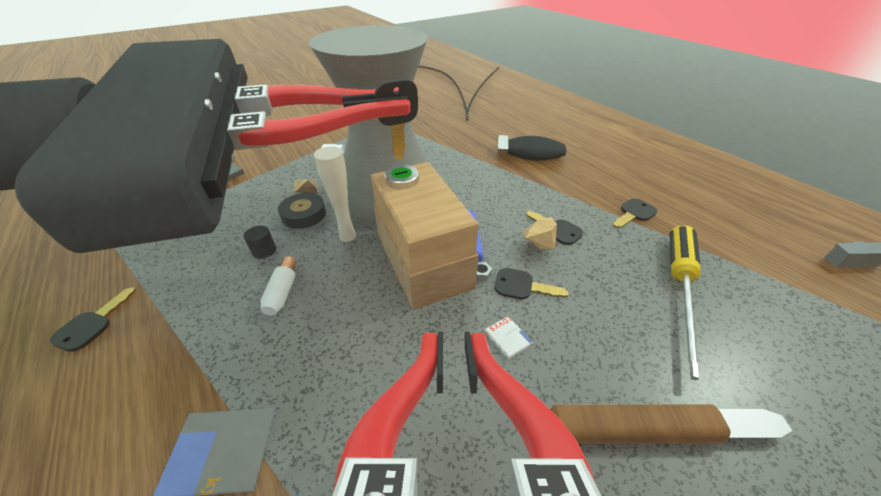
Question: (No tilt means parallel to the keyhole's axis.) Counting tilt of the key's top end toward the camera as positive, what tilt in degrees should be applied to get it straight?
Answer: -3°
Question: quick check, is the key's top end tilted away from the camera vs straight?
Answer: no
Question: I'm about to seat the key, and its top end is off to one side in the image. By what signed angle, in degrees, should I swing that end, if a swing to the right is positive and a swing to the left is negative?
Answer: -2°
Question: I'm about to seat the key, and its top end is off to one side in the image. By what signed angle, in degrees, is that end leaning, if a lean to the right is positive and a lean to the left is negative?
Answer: 2°
